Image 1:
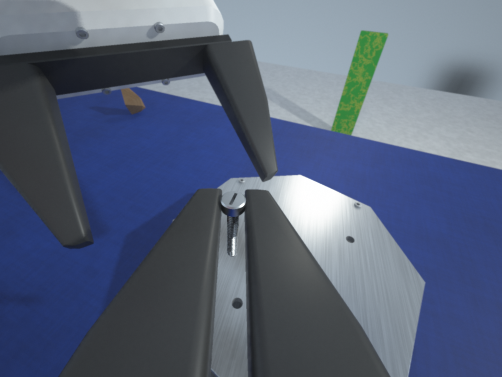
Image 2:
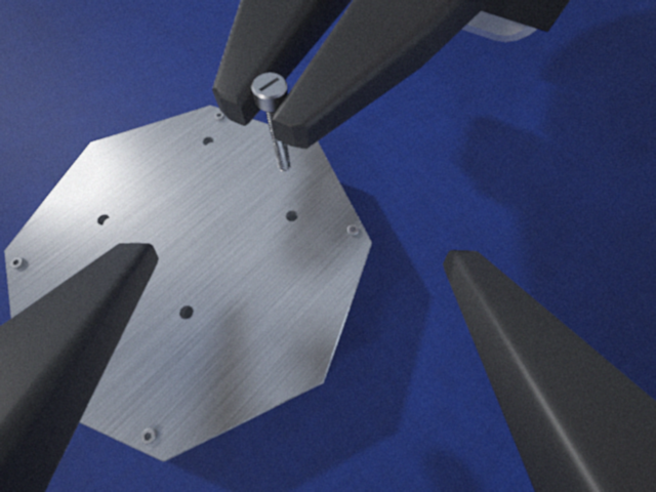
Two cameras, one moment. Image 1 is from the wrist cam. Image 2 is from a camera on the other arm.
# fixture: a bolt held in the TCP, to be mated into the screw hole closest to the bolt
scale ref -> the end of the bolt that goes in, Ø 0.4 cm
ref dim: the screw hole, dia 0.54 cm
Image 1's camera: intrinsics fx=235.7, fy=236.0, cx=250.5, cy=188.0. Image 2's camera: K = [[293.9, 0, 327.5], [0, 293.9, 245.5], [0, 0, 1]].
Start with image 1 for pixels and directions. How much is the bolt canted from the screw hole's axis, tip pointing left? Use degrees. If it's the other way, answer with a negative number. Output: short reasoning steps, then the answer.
Tip at (232, 252)
20 mm back along its center line: (232, 218)
If it were straight, that would be at (232, 216)
The difference has a component of 0.7 px right
At about 3.08 px/mm, that's 0.7 / 3.08 = 0.2 mm
Its back end leans asin(0.2 / 20) = 1° that way, so its tip points left
So: 1

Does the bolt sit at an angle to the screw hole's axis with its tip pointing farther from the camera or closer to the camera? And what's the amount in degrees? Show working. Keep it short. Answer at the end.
If it were straight, the bolt would be seen about 34° from end-on
It's seen about 33° from end-on
Its back end leans 34 - 33 = 1° closer to the camera, so its tip points farther from the camera
So: farther, 1°

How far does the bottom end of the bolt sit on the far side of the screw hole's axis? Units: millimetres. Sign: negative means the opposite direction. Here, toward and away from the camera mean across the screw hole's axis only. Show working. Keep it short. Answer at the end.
Image 1: tip at (232, 252), screw hole at (237, 303)
Image 2: tip at (284, 166), screw hole at (291, 216)
Let g be the gap along the axis, d the offset away from image 1's camera, and s the offset to the right in image 1
s ≈ -2.7 mm
In image 1 it looks 17.4 mm out along the axis: 0.39 g + 0.92 d + 0.02 s = 17.4
In image 2 it looks 15.1 mm out along the axis: 0.44 g - 0.68 d + 0.58 s = 15.1
Solving: g = 40.6 mm, d = 1.8 mm
So: 1.8
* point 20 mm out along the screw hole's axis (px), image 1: (238, 282)
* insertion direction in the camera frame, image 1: [-0.06, 0.76, 0.65]
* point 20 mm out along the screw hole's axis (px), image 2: (286, 192)
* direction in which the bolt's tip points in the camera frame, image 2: [-0.02, 0.36, 0.93]
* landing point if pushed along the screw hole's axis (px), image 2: (295, 221)
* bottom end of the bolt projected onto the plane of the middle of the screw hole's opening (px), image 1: (231, 299)

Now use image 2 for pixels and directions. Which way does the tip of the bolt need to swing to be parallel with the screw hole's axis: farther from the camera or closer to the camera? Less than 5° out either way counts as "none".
none

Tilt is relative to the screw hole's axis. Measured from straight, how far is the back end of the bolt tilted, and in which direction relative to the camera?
2°, away from the camera
